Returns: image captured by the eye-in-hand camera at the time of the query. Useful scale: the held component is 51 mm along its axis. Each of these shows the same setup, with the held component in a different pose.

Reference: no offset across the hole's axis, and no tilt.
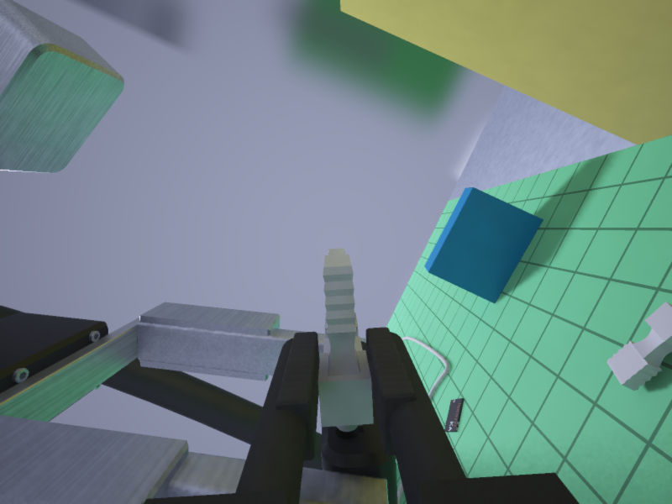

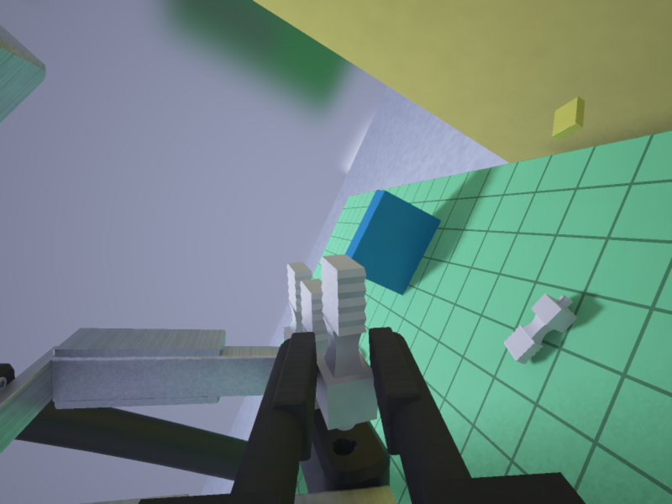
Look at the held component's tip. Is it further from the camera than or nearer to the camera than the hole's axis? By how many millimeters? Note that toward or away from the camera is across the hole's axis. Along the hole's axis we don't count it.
3 mm nearer
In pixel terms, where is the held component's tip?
(344, 422)
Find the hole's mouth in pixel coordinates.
(342, 446)
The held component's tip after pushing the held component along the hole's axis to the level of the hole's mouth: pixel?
(345, 452)

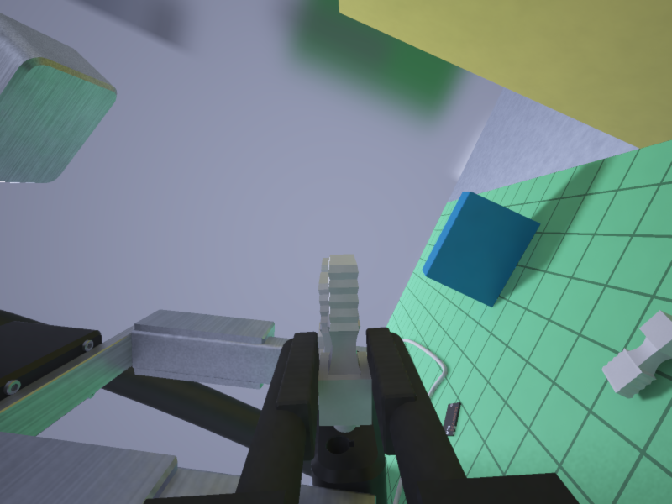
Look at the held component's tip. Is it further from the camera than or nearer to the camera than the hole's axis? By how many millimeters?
0 mm
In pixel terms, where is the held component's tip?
(344, 425)
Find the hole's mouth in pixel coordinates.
(338, 444)
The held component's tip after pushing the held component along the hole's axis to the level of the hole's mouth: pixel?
(346, 443)

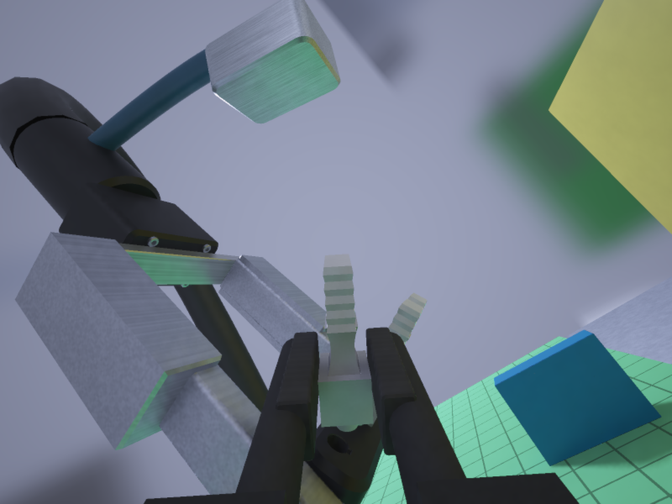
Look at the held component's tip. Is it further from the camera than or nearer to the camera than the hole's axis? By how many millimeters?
2 mm nearer
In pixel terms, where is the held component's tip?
(347, 424)
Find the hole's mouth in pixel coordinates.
(337, 443)
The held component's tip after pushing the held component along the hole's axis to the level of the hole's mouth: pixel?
(335, 446)
